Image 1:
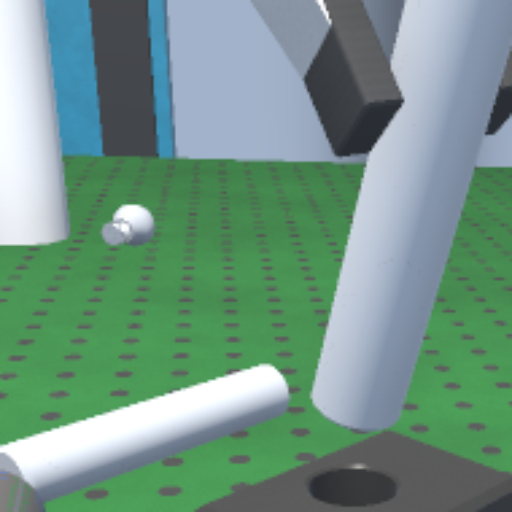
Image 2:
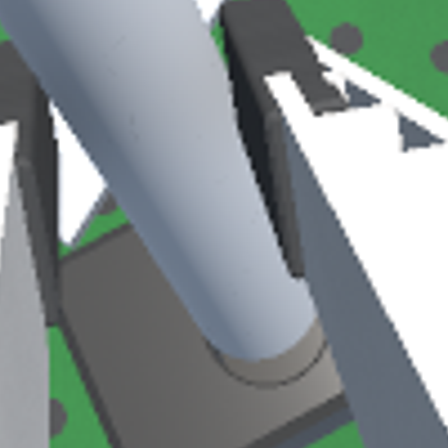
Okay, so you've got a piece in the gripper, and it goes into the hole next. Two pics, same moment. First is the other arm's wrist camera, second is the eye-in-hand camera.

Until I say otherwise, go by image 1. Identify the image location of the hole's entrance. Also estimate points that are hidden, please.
[353, 484]
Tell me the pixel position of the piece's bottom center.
[354, 410]
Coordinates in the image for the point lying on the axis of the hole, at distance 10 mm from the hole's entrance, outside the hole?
[353, 439]
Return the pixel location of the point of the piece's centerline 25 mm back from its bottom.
[385, 296]
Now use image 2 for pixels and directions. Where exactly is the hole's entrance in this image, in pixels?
[265, 317]
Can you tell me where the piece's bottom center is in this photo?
[258, 299]
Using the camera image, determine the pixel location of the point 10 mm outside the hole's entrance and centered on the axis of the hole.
[261, 307]
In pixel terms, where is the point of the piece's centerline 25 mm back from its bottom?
[215, 221]
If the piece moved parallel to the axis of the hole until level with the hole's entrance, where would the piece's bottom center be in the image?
[265, 316]
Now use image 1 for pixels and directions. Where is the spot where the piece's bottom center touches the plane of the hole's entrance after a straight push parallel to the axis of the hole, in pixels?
[353, 484]
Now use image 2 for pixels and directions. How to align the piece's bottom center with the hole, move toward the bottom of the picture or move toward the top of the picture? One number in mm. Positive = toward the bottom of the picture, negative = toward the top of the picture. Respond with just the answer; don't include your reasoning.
0
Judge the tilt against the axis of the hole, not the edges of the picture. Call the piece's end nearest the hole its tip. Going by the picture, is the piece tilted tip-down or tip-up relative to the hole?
tip-down
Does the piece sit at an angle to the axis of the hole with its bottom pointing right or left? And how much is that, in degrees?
8° right
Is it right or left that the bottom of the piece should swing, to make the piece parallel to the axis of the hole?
Left
